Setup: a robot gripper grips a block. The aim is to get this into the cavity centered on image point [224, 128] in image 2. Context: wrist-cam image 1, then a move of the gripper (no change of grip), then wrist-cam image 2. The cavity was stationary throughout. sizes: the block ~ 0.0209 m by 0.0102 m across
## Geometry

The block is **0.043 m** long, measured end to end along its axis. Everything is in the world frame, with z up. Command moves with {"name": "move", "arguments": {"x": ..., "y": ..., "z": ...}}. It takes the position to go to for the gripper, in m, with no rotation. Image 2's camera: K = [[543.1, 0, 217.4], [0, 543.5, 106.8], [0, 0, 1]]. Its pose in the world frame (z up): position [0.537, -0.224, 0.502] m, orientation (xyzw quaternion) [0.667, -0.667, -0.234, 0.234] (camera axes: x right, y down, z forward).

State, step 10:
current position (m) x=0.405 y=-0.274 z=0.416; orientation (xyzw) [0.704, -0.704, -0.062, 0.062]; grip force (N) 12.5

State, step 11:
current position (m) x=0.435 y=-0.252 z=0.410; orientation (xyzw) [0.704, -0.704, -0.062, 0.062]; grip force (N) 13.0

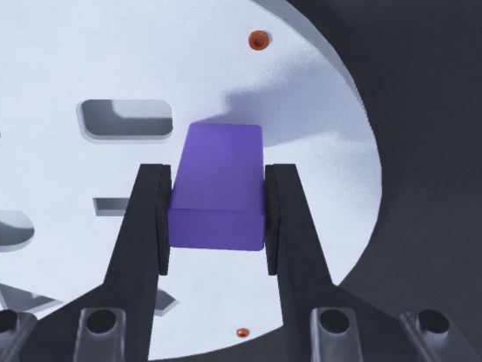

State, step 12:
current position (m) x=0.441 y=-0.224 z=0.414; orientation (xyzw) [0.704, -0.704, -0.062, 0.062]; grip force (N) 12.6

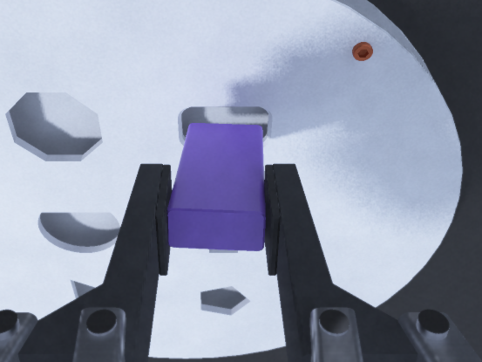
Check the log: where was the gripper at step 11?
x=0.435 y=-0.252 z=0.410

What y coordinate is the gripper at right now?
-0.224

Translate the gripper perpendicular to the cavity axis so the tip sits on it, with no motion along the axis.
{"name": "move", "arguments": {"x": 0.440, "y": -0.224, "z": 0.414}}
